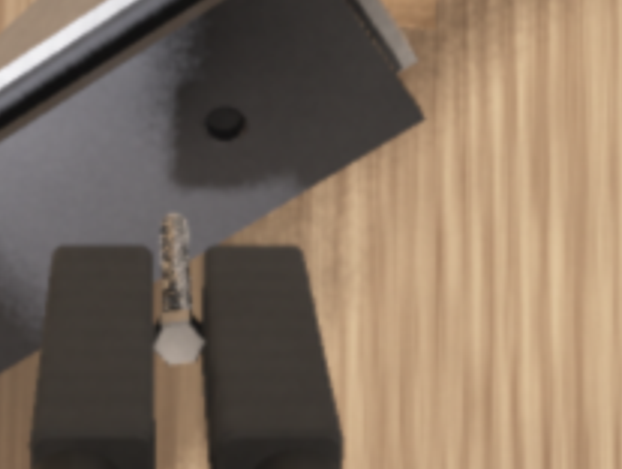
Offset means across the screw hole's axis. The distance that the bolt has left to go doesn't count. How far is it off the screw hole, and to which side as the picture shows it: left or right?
7 mm to the left

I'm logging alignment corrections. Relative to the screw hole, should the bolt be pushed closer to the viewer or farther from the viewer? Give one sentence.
It should be pushed closer to the viewer.

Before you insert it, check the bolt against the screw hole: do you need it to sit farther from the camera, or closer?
Closer

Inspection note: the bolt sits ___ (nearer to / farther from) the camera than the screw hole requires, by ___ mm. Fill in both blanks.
Farther from, 6 mm
